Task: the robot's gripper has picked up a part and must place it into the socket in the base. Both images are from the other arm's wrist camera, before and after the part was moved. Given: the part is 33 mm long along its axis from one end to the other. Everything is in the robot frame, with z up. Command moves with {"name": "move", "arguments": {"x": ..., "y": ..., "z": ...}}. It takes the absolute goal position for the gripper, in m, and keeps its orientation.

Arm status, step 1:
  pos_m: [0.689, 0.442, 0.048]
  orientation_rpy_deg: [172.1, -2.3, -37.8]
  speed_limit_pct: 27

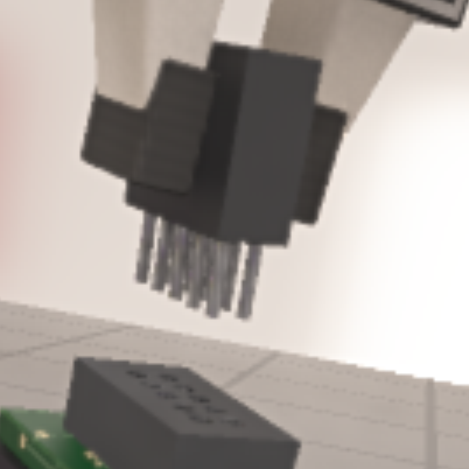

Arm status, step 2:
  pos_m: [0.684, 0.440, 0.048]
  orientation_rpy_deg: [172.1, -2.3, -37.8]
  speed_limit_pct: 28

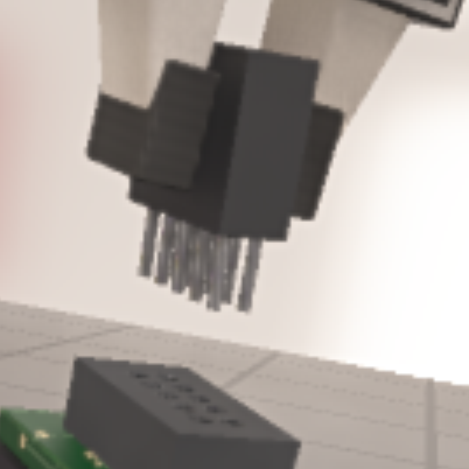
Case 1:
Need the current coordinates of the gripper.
[0.684, 0.440, 0.048]
